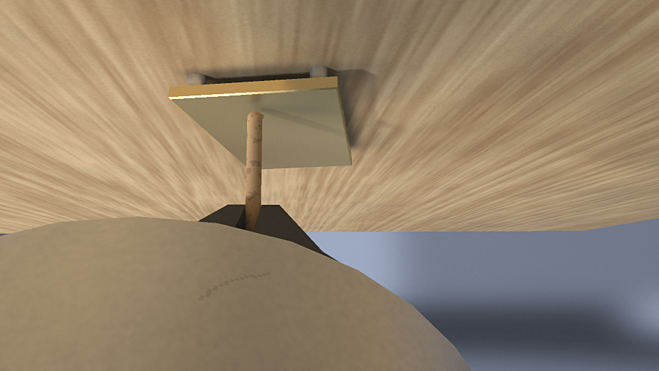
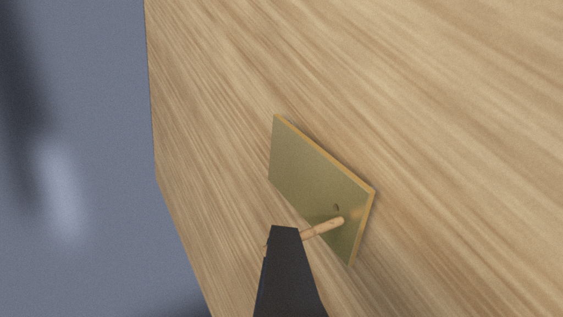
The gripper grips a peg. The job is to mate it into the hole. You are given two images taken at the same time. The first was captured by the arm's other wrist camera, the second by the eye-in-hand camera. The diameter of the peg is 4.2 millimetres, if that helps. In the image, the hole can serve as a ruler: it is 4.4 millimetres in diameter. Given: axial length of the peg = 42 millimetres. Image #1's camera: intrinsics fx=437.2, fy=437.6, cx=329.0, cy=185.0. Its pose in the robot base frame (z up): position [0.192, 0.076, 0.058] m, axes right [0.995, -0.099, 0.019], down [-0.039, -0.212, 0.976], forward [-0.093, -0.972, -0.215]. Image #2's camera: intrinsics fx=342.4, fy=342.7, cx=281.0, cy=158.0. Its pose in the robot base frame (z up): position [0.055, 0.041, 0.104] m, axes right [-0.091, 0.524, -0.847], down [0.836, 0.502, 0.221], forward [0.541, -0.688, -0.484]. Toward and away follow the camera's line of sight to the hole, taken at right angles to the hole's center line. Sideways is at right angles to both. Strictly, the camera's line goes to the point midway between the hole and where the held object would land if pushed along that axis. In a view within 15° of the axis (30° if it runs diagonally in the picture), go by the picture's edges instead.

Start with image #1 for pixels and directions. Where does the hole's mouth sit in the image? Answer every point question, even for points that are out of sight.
[258, 116]

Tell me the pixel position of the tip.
[255, 111]

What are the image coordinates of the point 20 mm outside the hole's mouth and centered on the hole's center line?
[257, 181]

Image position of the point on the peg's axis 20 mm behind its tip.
[253, 180]

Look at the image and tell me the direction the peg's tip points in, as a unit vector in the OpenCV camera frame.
[-0.02, -0.98, 0.22]

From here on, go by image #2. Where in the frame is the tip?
[343, 219]

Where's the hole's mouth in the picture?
[335, 207]

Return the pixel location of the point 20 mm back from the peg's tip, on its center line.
[307, 233]

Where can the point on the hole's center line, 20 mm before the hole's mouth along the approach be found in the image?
[301, 220]

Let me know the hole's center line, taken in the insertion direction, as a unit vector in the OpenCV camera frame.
[0.85, -0.22, 0.48]

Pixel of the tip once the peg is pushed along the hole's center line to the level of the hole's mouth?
[345, 218]

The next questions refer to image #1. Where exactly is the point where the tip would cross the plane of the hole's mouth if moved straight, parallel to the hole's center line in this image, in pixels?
[255, 107]

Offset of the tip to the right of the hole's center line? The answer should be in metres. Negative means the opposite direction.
-0.0009

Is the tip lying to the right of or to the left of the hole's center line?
left

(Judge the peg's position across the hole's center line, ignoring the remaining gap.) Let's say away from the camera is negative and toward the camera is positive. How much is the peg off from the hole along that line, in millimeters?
+7.1 mm

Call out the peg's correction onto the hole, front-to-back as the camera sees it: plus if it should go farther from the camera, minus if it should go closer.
+7.1 mm

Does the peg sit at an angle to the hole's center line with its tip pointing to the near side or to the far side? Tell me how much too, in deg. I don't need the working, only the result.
0°
